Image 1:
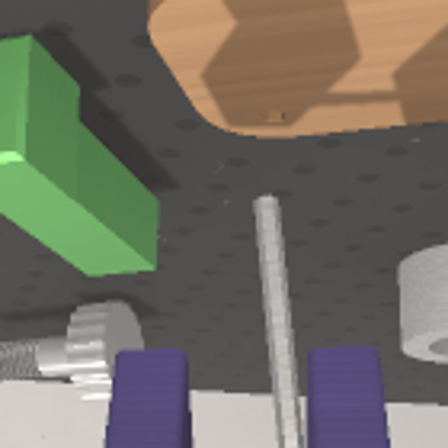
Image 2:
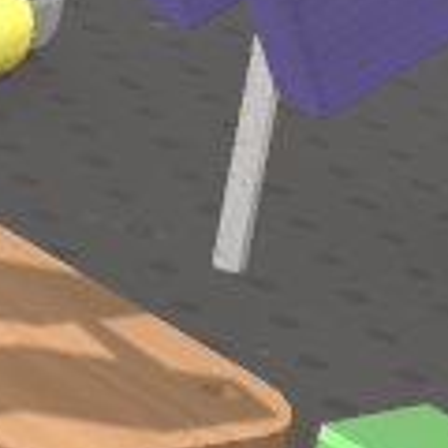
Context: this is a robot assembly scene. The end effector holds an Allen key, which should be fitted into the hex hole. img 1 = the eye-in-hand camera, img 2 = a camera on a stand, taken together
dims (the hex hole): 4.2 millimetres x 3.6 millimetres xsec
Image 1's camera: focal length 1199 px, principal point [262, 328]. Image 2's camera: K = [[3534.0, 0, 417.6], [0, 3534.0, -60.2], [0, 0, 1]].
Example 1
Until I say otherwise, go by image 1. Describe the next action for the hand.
Tilt the Allen key's rear end 5 degrees left, pivoting on its tip. Twist it 13 degrees counterclockwise, as seen from its rear end. Move the Allen key 0.11 cm right and 0.41 cm farther from the camera. Then slide it straight in.

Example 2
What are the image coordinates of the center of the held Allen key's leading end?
[266, 199]

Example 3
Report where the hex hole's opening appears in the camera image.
[272, 116]

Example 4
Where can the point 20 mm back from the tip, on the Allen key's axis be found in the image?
[279, 334]

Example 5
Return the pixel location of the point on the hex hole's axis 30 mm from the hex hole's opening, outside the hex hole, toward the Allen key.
[274, 312]

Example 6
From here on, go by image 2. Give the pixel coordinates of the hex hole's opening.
[221, 391]

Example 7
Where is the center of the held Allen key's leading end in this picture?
[228, 268]

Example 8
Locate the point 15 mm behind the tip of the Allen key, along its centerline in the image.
[254, 129]

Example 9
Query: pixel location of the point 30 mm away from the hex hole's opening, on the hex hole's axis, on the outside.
[291, 126]

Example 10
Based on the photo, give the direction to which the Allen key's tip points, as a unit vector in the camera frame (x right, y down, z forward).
[-0.19, 0.97, 0.16]

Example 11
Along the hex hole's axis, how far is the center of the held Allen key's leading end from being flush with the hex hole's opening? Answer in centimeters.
1.45 cm

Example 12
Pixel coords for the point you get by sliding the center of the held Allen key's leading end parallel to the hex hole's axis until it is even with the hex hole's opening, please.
[194, 395]

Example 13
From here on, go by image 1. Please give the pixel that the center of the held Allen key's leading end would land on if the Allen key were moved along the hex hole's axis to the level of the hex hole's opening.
[265, 104]

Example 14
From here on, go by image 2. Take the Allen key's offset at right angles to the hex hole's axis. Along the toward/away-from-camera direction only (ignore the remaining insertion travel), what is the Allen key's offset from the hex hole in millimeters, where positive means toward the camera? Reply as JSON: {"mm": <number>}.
{"mm": 3.3}

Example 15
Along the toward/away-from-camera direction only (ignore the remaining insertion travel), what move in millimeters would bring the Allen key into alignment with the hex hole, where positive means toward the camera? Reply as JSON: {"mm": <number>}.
{"mm": -3.3}
